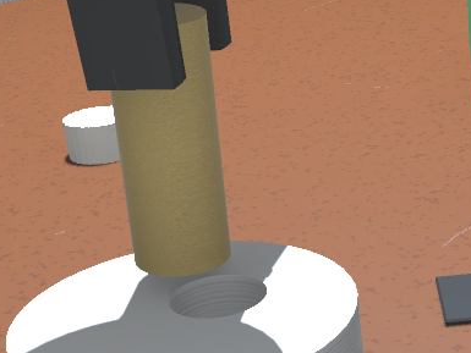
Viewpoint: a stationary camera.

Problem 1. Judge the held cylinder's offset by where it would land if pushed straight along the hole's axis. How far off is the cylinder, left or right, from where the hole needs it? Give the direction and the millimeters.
7.1 mm left
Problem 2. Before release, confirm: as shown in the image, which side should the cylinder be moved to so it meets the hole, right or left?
Right
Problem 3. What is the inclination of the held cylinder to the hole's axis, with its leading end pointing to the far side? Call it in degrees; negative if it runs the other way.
0.9
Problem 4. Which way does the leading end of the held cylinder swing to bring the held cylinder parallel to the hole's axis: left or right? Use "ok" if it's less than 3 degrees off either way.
ok
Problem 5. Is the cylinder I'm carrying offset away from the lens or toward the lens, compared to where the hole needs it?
It's offset away from the lens.
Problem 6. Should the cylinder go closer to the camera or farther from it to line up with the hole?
Closer
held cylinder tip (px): (183,256)
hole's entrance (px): (218,295)
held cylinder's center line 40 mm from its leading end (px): (165,108)
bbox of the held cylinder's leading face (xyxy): [134, 237, 230, 276]
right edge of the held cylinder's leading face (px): (230,250)
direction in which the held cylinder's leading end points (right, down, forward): [0.01, 0.89, 0.45]
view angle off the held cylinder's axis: 66.0 degrees
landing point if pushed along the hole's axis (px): (186,277)
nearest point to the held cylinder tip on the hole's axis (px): (214,273)
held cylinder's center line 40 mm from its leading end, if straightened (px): (158,108)
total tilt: 2.4 degrees
